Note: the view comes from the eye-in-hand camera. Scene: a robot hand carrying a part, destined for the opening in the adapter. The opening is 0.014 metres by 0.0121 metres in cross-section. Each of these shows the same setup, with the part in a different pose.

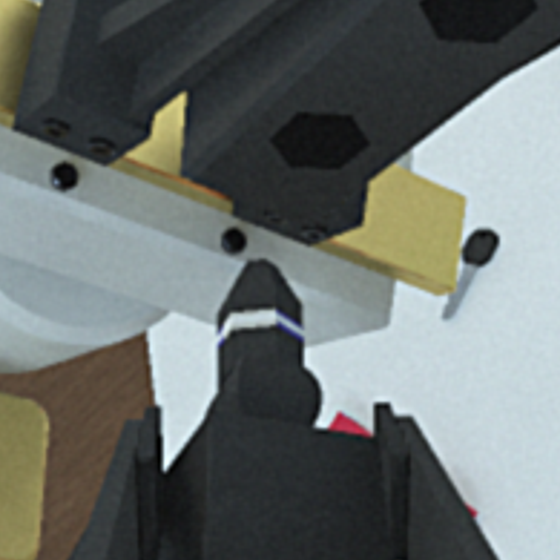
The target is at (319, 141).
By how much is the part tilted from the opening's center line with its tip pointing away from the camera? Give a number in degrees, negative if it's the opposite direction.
+2
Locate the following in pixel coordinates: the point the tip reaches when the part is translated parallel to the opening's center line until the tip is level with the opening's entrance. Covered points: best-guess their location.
(261, 197)
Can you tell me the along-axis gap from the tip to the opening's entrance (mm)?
12 mm

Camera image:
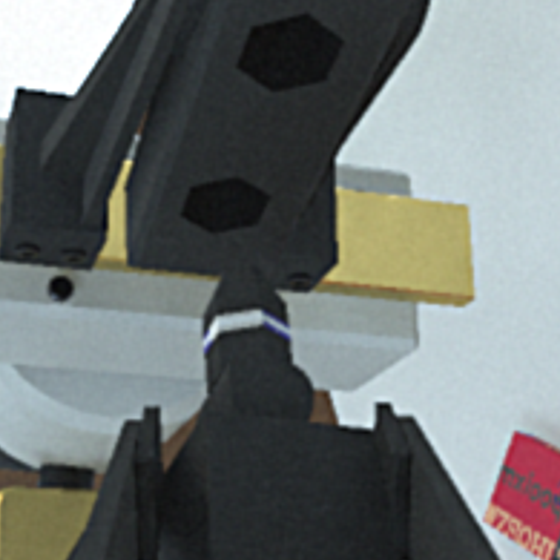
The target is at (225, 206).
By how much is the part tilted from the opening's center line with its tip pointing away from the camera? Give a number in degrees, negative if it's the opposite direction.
0
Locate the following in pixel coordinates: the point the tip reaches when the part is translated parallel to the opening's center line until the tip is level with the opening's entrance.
(235, 207)
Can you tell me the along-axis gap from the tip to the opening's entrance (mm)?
11 mm

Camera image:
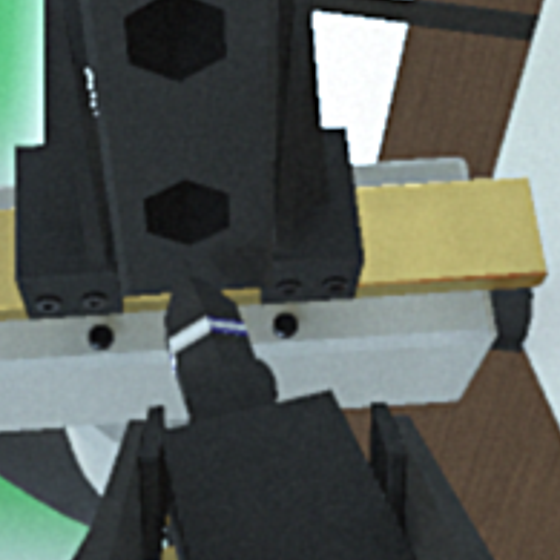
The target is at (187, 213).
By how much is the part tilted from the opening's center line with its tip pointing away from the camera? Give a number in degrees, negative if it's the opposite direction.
0
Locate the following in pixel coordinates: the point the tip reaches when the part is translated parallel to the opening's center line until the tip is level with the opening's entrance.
(186, 251)
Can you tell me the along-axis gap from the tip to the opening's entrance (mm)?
7 mm

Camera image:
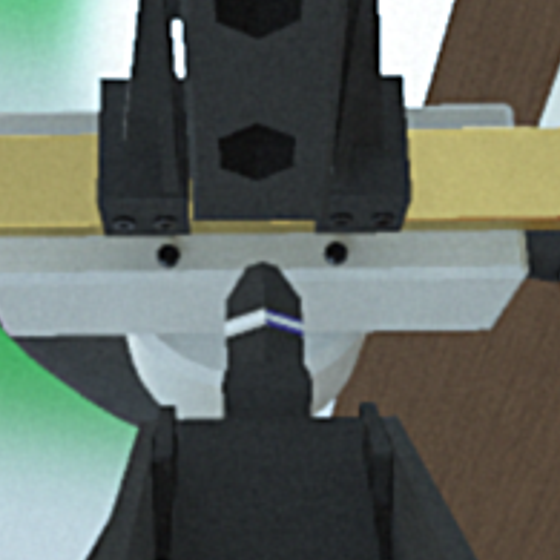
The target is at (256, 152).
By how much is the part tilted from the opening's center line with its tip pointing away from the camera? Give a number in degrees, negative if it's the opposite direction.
0
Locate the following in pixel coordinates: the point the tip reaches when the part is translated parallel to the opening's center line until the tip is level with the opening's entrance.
(257, 124)
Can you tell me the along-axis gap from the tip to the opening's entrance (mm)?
28 mm

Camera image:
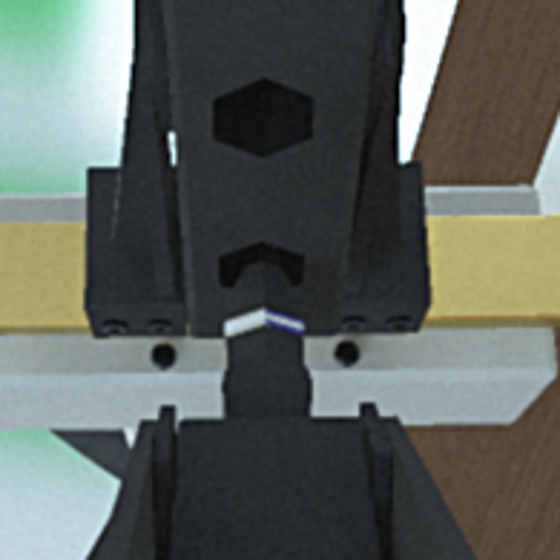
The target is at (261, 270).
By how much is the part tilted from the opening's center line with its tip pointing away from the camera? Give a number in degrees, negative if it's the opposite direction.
0
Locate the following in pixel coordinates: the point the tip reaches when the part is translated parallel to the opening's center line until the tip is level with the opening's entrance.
(261, 271)
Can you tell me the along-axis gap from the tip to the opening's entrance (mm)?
0 mm
